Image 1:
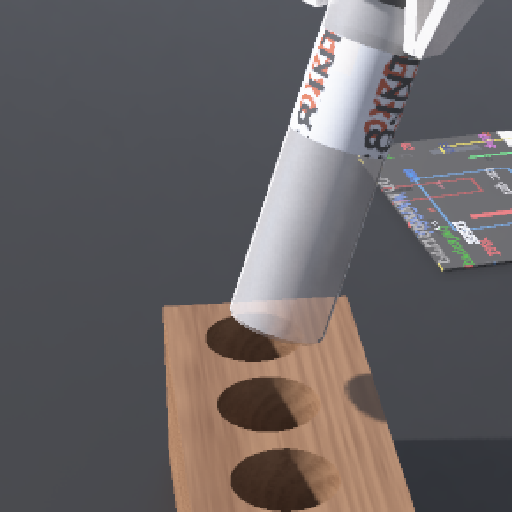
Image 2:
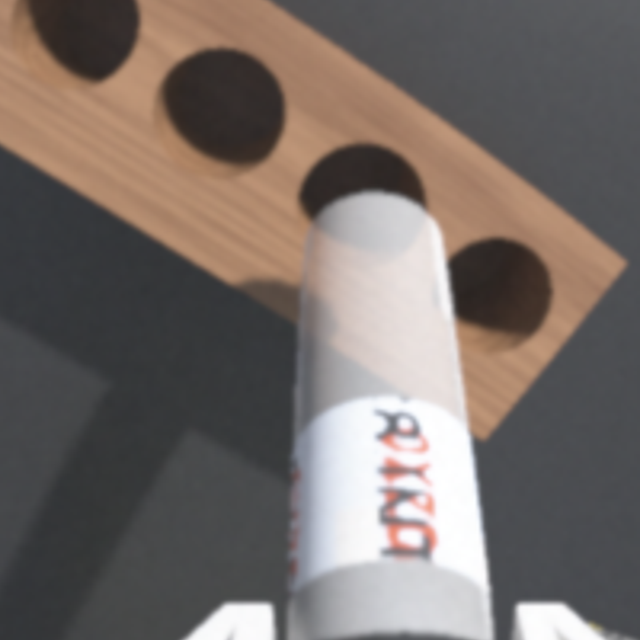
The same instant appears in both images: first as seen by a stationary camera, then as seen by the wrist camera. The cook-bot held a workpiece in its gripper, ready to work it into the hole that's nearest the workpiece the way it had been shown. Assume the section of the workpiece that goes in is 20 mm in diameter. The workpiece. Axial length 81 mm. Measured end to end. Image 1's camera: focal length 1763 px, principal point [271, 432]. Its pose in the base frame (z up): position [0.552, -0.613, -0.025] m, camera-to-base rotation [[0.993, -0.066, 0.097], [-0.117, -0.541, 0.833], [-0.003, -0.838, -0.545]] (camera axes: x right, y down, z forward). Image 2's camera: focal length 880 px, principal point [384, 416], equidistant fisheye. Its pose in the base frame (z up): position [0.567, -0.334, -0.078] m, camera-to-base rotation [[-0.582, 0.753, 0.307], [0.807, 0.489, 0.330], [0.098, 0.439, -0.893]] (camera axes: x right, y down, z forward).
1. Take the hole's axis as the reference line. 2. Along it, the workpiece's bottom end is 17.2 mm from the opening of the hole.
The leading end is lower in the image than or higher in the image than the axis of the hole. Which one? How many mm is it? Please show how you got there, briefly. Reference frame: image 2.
Leading end at [372, 246], hole at [362, 206]
Gap along the axis ≈ 17.2 mm
Pushed straight in, it lands at [363, 219]
Its miss has a component of 12.9 px toward the bottom of the picture
Scale that way ≈ 5.92 px/mm
Offset = 12.9 / 5.92 = 2.2 mm
=> lower, 2.2 mm

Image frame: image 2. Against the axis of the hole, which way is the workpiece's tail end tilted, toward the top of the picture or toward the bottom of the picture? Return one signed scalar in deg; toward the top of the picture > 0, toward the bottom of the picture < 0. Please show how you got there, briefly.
Leading end at [372, 246]
50 mm back along its center line: [385, 533]
If it were straight, that would be at [419, 388]
The difference has a component of 161.3 px toward the bottom of the picture
At about 8.79 px/mm, that's 161.3 / 8.79 = 18.4 mm
Its tail end leans asin(18.4 / 50) = 22° that way, so its leading end points toward the top of the picture
=> -22

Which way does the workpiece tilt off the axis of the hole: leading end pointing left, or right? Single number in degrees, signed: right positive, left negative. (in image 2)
3
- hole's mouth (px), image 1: [268, 403]
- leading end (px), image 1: [275, 326]
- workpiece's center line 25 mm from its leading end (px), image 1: [314, 211]
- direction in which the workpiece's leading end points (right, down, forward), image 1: [-0.31, 0.89, 0.33]
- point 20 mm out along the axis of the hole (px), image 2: [372, 237]
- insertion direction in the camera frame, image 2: [-0.10, -0.44, 0.89]
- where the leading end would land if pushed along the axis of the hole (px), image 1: [275, 399]
